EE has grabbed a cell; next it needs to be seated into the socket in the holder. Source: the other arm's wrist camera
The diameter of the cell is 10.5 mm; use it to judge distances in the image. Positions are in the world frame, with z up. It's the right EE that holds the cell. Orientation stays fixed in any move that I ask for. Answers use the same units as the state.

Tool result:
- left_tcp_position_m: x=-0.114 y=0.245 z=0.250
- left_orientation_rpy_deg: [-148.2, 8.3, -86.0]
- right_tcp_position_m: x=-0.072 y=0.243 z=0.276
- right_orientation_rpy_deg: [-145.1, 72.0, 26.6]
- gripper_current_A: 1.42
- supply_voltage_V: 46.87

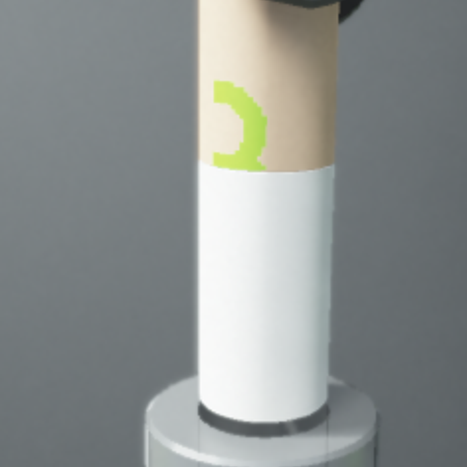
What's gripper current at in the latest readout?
1.42 A
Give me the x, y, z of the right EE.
x=-0.072 y=0.243 z=0.276
